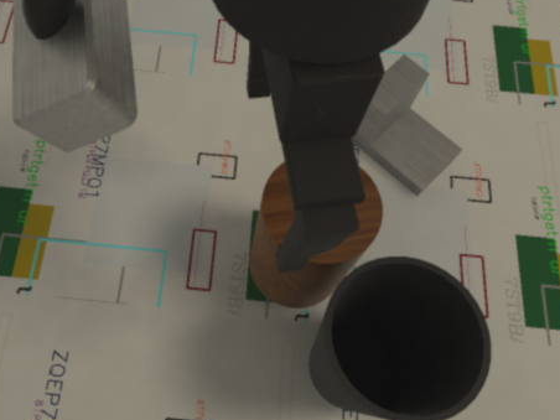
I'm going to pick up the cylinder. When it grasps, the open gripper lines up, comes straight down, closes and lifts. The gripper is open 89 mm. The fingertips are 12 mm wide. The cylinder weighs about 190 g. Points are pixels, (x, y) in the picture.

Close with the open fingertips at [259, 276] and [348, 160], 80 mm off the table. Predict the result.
It's held firmly, and lifts cleanly.
